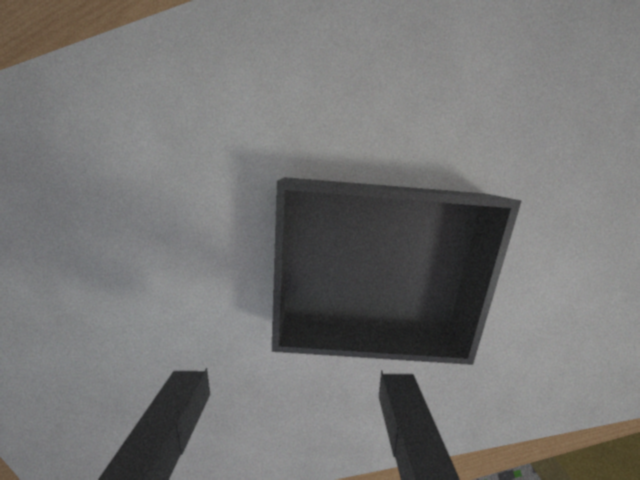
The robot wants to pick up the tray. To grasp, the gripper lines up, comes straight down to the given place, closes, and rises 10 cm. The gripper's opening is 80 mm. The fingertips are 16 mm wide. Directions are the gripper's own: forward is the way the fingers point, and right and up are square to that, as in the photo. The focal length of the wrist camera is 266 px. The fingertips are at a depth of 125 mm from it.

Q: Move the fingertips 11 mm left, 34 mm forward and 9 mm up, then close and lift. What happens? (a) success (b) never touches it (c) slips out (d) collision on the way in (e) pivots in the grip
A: a

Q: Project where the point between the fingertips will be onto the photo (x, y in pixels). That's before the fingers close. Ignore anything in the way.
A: (280, 322)

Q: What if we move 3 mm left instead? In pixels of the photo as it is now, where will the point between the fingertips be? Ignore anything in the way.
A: (287, 382)

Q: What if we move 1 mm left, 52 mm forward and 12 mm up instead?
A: (299, 302)
